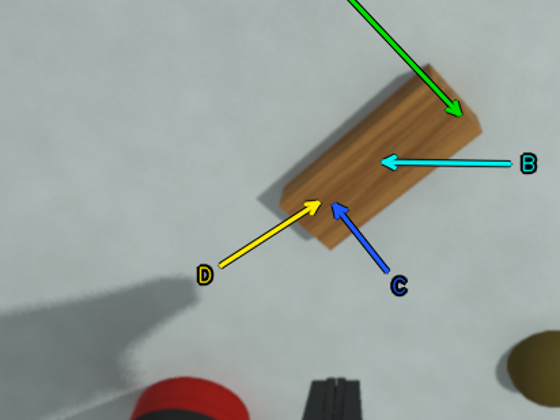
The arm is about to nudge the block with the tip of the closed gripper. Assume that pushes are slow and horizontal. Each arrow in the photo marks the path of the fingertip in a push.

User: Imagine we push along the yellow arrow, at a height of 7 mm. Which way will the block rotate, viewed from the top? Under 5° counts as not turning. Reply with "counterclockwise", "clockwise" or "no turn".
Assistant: no turn
